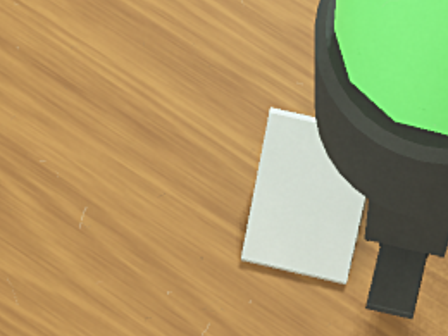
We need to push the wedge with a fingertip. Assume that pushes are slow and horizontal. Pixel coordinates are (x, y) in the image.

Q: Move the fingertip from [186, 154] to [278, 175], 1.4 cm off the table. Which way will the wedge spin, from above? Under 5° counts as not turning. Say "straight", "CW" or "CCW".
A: straight
